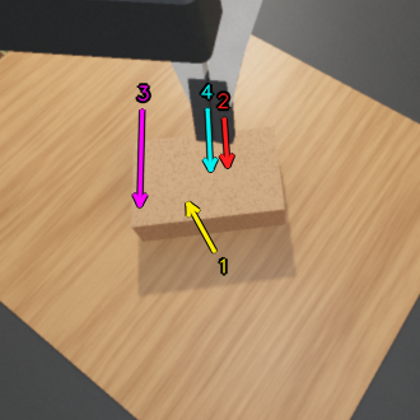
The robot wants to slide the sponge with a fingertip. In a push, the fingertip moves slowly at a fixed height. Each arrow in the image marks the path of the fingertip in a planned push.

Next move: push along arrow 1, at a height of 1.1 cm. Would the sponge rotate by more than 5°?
Yes.
